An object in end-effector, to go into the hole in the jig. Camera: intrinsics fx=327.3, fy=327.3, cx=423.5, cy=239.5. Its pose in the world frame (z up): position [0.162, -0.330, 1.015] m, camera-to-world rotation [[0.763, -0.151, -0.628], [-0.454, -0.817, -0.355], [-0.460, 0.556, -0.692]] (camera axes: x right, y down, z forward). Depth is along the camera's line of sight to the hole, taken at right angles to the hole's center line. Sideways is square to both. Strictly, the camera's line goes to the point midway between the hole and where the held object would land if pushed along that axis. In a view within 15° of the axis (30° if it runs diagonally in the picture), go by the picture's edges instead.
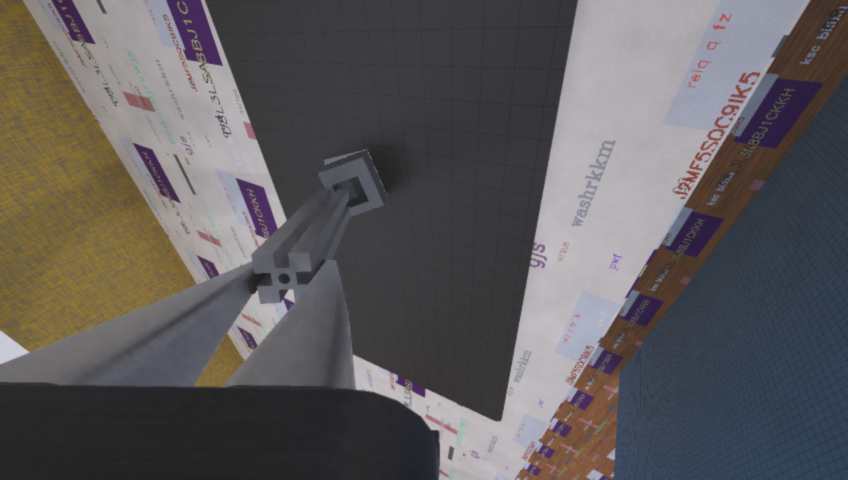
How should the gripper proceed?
Tilt the object's tail end 9° away from the camera, pivoting on its leading end. Twist it 20° counterclockwise, as seen from its tail end. Shift the object 6.3 mm right and 8.1 mm towards the camera. Then guide it straight in.

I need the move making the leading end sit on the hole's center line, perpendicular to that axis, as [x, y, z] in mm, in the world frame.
[8.7, -1.1, -5.3]

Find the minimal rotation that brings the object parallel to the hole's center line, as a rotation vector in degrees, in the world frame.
[4, -7, -3]

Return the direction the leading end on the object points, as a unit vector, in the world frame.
[-0.61, -0.01, -0.79]

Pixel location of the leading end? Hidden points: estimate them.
[335, 203]

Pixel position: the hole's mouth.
[350, 193]

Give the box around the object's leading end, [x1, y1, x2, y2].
[319, 189, 350, 217]

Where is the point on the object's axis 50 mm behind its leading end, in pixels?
[321, 223]

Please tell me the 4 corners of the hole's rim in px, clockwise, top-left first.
[331, 185], [357, 176], [369, 201], [344, 210]

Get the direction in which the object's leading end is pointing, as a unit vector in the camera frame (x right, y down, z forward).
[-0.10, -0.33, 0.94]

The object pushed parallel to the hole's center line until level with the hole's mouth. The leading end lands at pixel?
[338, 198]

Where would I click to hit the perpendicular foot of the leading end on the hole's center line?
[348, 198]
